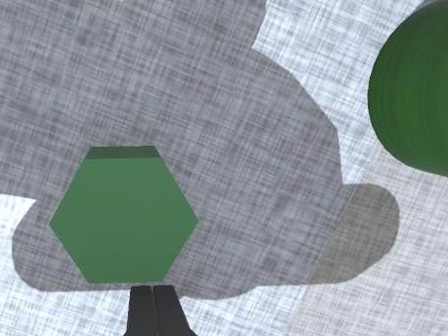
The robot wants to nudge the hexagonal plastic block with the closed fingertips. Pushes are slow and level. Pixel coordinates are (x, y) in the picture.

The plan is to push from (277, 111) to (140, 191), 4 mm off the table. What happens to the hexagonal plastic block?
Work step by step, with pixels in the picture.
In the picture, it goes mostly left.
The center of mass is at (124, 209). Projected to the push's height, it's at (124, 201).
The push's line passes through the center of mass.
Pushing left, through the center of mass, slides it with almost no turn.
Answer: It slides along with almost no turn.
